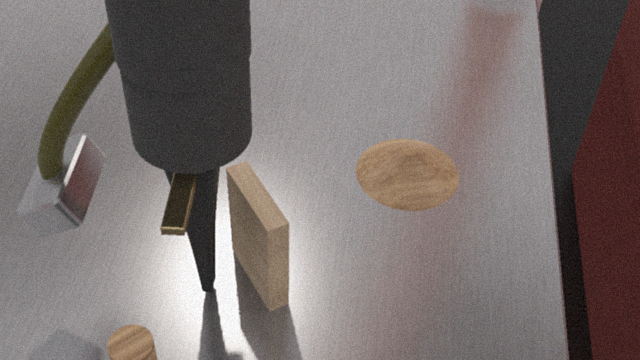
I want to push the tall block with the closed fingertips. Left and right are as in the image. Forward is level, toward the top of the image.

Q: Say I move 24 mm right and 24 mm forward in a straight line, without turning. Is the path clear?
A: No.
